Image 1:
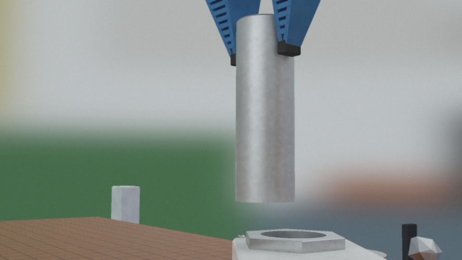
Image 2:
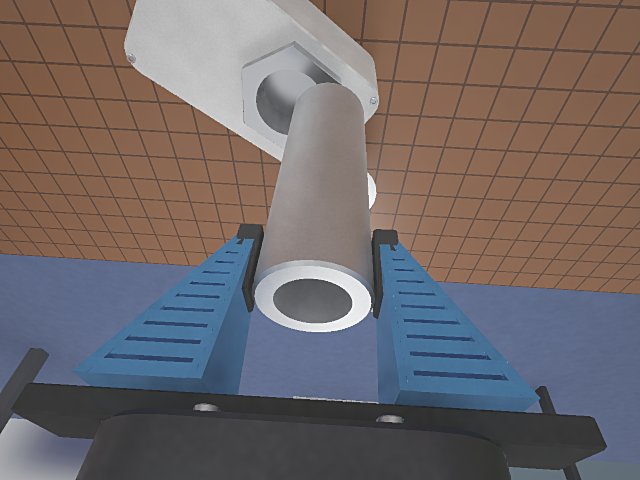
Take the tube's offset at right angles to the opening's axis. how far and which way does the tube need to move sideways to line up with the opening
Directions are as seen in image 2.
20.6 mm left
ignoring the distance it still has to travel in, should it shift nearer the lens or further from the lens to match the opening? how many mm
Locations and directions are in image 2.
further from the lens, 5.7 mm
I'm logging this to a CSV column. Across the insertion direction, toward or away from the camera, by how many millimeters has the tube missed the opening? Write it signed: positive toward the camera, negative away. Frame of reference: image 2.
5.7
